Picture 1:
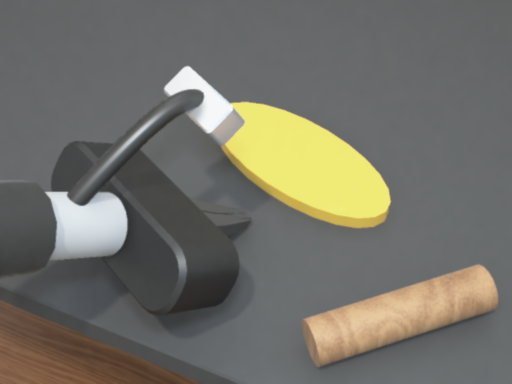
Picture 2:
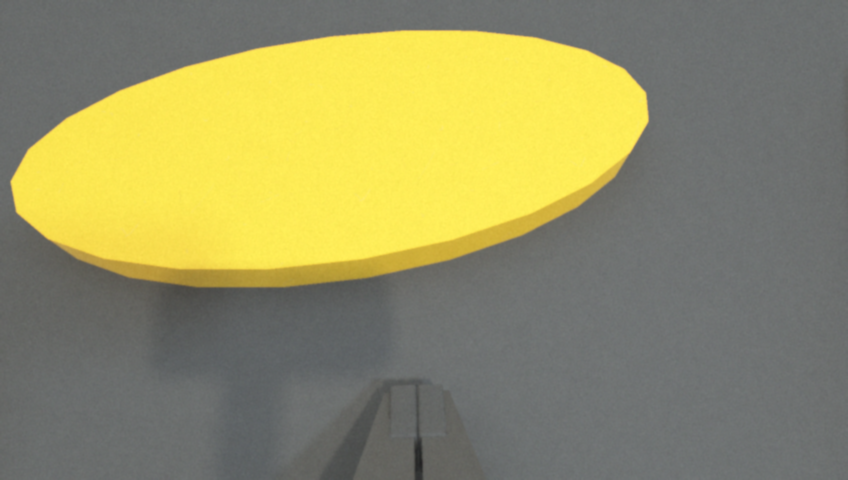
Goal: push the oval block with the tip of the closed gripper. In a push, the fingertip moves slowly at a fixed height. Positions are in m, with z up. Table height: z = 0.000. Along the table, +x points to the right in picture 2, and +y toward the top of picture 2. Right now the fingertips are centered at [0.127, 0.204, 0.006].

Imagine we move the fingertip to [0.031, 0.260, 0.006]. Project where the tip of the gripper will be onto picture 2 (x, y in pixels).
[93, 204]

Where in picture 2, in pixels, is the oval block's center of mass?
[347, 148]

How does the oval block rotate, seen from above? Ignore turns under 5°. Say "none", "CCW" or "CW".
CW
